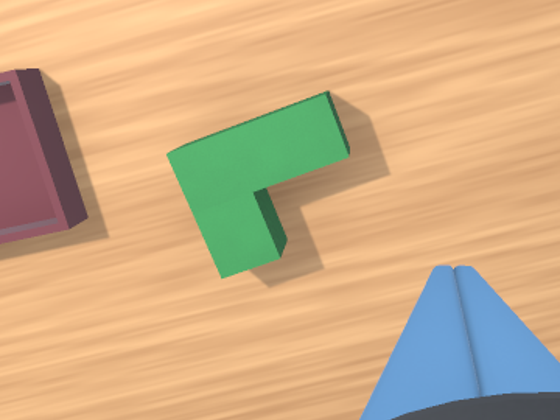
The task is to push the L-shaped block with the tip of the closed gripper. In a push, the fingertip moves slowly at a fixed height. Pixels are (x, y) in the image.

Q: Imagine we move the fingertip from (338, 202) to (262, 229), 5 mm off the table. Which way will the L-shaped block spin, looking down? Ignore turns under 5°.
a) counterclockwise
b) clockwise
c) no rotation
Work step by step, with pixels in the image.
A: In the image, it goes mostly left.
The center of mass is at (256, 174). Projected to the push's height, it's at (259, 170).
The push's line passes below the center of mass.
Pushing left, below the center of mass, turns it clockwise.
Answer: b
